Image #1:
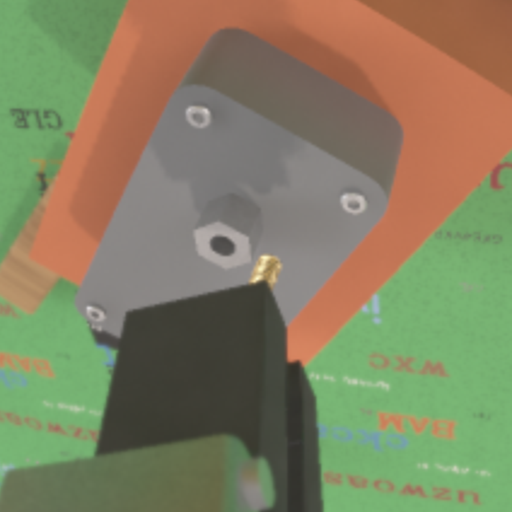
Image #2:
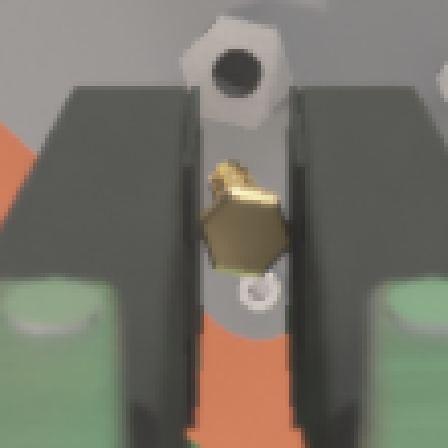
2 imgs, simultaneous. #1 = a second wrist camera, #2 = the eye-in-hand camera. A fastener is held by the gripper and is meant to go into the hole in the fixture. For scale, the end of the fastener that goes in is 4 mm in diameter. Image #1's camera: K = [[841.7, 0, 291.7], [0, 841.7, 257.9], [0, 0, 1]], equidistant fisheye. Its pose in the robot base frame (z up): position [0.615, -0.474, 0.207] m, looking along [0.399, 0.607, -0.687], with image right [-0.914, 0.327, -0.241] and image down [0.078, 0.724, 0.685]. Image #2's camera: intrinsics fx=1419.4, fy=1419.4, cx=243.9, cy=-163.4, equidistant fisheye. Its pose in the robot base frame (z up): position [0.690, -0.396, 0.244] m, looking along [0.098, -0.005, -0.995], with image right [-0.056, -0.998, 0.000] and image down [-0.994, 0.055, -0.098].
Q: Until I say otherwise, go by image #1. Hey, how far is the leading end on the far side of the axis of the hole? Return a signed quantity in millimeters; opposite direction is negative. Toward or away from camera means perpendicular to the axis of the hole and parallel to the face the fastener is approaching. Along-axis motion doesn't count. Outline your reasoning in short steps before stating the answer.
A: Leading end at (270, 263), hole at (222, 246)
Gap along the axis ≈ 4.1 mm
Pushed straight in, it lands at (276, 245)
Its miss has a component of 20.6 px closer to the camera
Scale that way ≈ 4.15 px/mm
Offset = 20.6 / 4.15 = 5.0 mm
So: -5.0

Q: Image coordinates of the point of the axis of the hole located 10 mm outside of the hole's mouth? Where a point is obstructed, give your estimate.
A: (204, 288)

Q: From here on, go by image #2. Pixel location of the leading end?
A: (231, 181)

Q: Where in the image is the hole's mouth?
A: (237, 73)

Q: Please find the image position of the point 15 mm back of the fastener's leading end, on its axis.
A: (238, 210)

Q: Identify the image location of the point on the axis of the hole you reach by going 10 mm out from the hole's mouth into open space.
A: (236, 81)

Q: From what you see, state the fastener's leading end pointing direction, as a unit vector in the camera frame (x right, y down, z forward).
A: [-0.05, 0.09, 0.99]

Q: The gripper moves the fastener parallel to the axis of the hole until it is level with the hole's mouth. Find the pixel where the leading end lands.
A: (231, 175)
